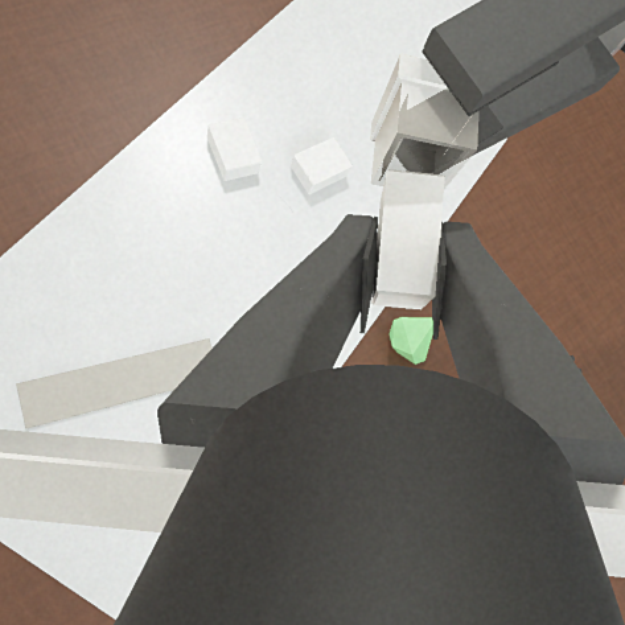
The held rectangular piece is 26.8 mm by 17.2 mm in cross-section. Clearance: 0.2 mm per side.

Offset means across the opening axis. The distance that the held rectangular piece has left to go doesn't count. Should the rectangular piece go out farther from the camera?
No
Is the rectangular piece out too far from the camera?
Yes
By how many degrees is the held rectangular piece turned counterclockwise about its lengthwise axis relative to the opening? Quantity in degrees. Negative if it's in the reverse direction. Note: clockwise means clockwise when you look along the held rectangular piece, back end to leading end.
9.2
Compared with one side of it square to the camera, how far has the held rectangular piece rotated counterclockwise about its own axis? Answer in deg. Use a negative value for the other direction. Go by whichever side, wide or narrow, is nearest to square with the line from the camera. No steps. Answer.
-5.4
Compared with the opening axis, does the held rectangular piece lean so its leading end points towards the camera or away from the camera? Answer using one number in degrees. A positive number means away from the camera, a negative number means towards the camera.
-6.6
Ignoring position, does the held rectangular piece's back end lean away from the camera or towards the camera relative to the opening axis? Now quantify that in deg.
6.6° away
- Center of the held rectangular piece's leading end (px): x=410, y=186
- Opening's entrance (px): x=419, y=168
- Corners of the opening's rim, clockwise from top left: x=404, y=139, x=464, y=152, x=432, y=192, x=380, y=182
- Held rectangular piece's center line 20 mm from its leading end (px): x=405, y=248
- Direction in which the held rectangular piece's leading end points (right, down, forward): [0.08, -0.99, 0.12]
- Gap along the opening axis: 2 mm
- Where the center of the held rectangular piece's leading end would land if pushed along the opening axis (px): x=410, y=181
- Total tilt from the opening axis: 6.6°
